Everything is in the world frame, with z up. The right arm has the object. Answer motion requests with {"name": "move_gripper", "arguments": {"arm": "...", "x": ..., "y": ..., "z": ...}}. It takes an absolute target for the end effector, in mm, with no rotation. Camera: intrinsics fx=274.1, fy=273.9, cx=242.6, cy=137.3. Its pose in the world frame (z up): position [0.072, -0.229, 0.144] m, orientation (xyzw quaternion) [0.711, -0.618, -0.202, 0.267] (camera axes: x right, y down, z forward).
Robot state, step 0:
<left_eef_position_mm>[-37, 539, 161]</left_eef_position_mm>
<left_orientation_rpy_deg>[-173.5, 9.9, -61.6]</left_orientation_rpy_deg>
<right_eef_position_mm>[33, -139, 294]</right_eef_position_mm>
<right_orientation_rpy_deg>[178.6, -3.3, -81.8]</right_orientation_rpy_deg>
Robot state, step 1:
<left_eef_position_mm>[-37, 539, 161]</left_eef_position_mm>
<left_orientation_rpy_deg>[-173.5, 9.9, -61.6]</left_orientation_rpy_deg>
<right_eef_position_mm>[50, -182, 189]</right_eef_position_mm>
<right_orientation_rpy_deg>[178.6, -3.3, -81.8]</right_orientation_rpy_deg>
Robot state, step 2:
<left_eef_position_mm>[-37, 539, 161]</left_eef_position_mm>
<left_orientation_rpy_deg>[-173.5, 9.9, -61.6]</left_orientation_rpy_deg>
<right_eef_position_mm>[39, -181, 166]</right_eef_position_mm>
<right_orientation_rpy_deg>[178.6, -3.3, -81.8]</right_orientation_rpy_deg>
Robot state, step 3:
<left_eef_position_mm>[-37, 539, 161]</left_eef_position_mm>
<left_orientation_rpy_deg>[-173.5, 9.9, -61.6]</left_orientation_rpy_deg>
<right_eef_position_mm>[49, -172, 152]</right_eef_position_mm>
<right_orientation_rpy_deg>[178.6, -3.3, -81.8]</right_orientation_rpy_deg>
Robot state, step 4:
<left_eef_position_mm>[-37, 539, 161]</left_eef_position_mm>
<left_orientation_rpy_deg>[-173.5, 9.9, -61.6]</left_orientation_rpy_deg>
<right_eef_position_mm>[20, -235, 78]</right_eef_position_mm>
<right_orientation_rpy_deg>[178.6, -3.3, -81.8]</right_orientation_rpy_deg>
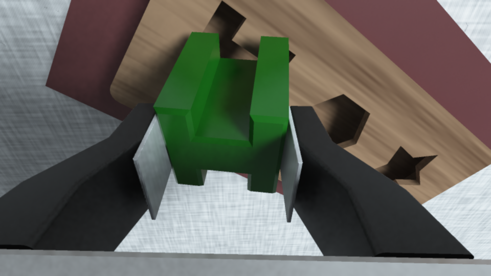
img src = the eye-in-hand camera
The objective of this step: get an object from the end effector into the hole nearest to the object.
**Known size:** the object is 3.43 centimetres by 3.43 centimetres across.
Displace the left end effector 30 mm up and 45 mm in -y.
{"name": "move_gripper", "arguments": {"arm": "left", "x": -37, "y": 494, "z": 191}}
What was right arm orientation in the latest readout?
[178.6, -3.3, -81.8]
